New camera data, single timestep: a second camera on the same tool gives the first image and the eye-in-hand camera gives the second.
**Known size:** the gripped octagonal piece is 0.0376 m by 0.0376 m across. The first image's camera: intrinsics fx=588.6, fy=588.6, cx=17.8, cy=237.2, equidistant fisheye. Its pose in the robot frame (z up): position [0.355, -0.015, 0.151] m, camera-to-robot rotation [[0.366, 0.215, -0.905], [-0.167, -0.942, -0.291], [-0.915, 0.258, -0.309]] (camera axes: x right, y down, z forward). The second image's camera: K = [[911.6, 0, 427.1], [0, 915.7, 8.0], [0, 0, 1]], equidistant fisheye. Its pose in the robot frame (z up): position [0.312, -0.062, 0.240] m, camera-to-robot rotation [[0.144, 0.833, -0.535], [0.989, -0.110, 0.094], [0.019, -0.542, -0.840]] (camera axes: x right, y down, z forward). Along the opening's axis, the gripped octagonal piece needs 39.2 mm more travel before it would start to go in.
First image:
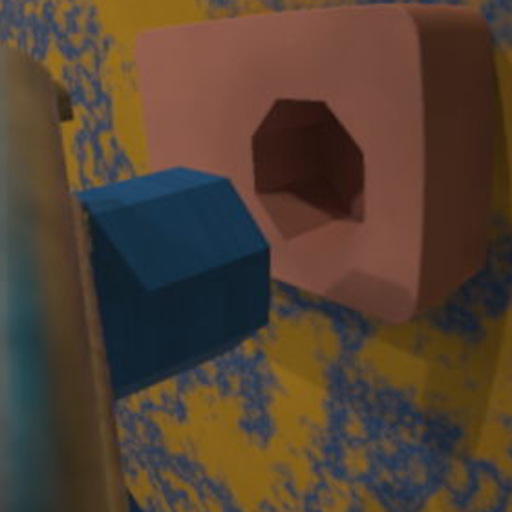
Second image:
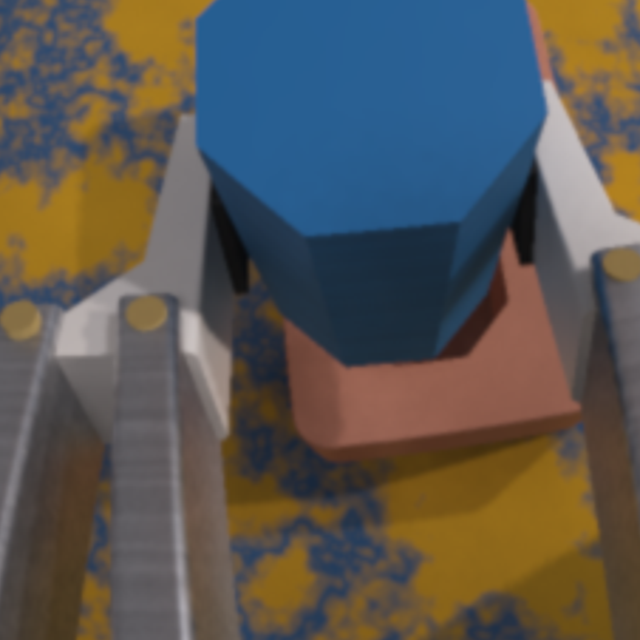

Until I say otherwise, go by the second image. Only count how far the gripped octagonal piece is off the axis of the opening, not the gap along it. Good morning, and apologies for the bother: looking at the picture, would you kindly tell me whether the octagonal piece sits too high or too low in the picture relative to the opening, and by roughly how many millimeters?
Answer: Too low, by 8 mm
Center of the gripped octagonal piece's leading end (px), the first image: (207, 258)
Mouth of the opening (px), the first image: (304, 175)
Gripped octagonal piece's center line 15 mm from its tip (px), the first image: (149, 279)
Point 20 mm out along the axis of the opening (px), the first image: (248, 193)
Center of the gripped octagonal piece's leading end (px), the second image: (379, 263)
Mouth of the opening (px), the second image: (419, 279)
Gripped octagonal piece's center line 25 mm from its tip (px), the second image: (375, 219)
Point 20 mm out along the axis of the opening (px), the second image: (420, 253)
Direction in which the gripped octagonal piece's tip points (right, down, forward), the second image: [-0.03, 0.54, 0.84]
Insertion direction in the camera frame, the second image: [-0.02, 0.54, 0.84]
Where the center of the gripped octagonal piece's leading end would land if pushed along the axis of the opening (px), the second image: (384, 314)
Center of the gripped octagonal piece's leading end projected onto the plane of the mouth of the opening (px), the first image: (325, 214)
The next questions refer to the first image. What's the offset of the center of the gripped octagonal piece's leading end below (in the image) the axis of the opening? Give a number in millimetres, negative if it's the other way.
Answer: 11
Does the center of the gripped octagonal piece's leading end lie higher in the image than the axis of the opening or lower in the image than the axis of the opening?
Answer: Lower
